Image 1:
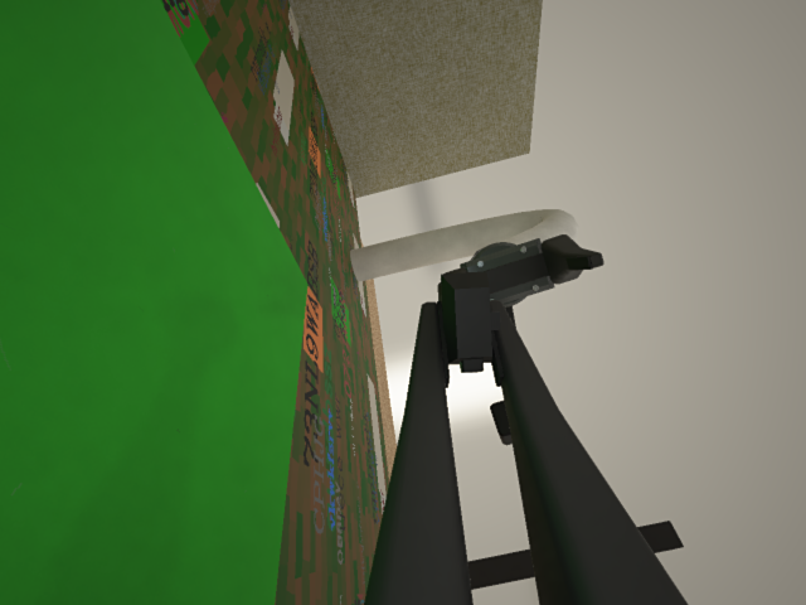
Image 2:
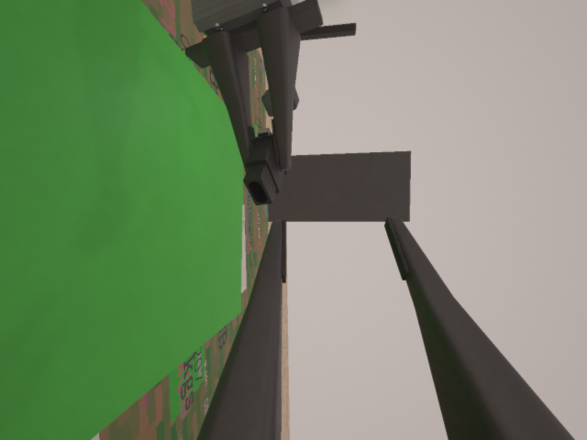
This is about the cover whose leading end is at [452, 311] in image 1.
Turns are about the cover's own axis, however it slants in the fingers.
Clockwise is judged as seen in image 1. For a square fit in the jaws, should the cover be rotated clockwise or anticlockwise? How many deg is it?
Clockwise, 1.9°
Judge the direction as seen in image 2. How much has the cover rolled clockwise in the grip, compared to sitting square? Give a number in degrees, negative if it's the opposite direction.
1.9
